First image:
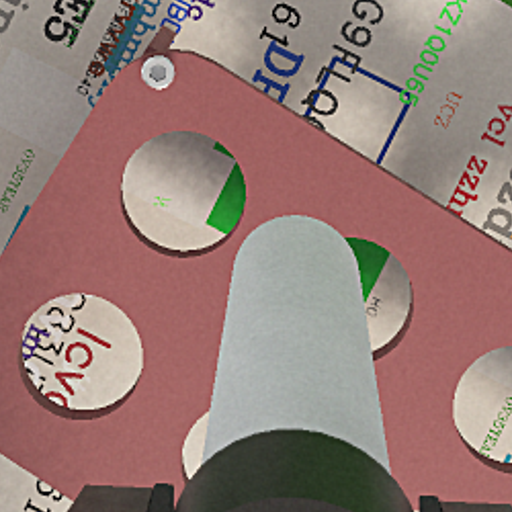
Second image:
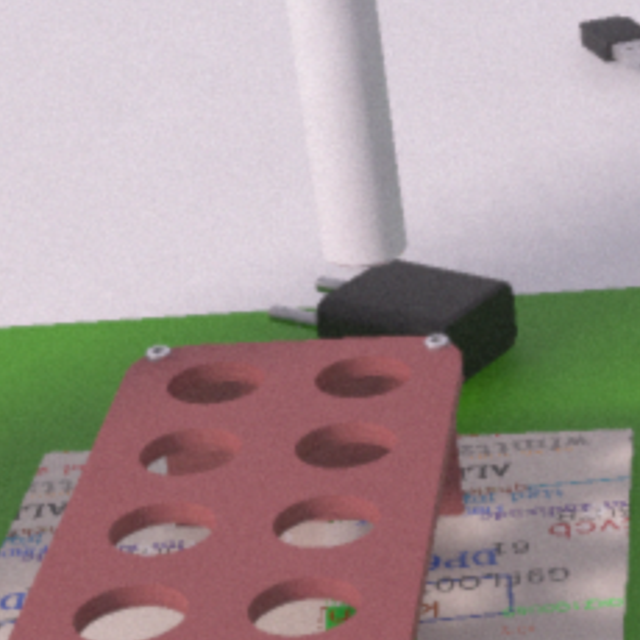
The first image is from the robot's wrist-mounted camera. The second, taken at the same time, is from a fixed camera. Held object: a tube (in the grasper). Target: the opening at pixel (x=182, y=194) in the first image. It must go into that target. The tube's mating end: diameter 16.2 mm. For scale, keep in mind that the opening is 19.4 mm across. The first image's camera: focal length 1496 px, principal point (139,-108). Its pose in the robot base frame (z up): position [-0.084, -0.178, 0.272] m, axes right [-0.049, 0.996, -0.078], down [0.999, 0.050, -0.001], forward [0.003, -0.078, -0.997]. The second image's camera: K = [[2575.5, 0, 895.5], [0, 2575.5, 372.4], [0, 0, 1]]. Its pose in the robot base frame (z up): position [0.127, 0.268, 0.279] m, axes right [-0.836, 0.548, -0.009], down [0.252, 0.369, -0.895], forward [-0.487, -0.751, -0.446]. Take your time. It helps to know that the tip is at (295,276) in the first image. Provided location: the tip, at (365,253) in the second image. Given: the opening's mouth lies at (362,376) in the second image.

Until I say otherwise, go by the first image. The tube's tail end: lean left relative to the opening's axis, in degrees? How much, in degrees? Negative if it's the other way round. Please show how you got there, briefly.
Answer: Tip at (295,276)
50 mm back along its center line: (295,415)
If it were straight, that would be at (309,409)
The difference has a component of 14.2 px left
At about 10.54 px/mm, that's 14.2 / 10.54 = 1.3 mm
Its tail end leans asin(1.3 / 50) = 1° that way, so its tip points right
Answer: 1

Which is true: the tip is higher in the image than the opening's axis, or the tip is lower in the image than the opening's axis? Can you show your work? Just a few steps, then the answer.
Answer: Tip at (295,276), opening at (182,194)
Gap along the axis ≈ 34.2 mm
Pushed straight in, it lands at (290,218)
Its miss has a component of 22.6 px down in the image
Scale that way ≈ 6.58 px/mm
Offset = 22.6 / 6.58 = 3.4 mm
Answer: lower

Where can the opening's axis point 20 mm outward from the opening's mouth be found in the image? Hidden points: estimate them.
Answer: (175,223)

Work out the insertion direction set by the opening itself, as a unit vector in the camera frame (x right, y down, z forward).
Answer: [0.08, 0.00, 1.00]

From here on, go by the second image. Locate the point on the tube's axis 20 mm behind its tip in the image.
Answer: (352,156)

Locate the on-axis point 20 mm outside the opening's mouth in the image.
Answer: (352,287)

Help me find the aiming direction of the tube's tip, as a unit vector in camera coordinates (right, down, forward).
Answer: [0.03, 0.90, 0.43]

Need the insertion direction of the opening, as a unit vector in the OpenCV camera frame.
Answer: [0.01, 0.89, 0.45]

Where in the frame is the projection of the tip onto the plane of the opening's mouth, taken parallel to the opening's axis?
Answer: (383,410)
